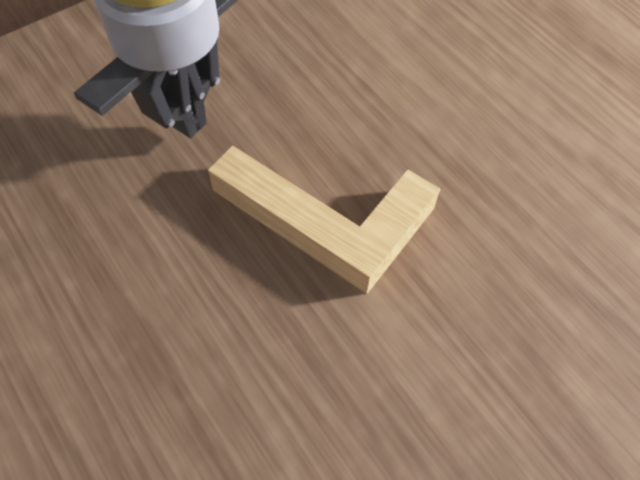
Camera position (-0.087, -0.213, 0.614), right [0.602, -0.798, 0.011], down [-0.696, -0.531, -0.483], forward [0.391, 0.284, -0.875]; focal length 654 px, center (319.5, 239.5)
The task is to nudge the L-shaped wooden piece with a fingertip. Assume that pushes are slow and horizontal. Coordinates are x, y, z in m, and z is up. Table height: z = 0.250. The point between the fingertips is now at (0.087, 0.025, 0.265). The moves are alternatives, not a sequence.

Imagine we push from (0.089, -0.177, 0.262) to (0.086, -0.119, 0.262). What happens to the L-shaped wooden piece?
It slides along with almost no turn.

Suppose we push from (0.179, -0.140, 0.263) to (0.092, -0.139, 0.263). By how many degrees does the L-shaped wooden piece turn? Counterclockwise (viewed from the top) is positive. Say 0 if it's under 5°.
-26

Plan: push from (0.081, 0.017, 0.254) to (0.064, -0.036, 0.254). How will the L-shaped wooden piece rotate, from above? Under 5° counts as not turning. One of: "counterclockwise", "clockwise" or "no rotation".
counterclockwise

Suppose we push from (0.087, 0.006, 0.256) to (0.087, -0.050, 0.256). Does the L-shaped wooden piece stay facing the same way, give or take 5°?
Yes

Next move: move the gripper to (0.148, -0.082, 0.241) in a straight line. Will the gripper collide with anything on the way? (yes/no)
yes

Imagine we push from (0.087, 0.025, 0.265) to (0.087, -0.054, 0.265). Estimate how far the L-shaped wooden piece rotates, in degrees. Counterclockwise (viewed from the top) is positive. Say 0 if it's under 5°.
0

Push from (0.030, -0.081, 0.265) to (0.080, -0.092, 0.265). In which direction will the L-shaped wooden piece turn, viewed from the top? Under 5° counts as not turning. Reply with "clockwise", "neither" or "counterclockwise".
neither

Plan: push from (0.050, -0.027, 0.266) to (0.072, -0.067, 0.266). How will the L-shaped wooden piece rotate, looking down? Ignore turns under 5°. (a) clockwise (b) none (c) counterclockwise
a

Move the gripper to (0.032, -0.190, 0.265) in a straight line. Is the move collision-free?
No

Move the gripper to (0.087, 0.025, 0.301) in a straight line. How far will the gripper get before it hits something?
All the way

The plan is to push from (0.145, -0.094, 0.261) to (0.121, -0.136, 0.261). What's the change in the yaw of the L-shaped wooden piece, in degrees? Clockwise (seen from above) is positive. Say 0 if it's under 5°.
25

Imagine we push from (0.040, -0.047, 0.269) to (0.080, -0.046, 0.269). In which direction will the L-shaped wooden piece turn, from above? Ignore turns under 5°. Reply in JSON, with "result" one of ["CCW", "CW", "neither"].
{"result": "CW"}

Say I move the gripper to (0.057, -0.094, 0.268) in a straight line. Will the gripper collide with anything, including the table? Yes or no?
Yes

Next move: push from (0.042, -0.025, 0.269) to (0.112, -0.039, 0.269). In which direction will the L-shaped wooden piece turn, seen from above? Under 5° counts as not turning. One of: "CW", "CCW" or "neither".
CW
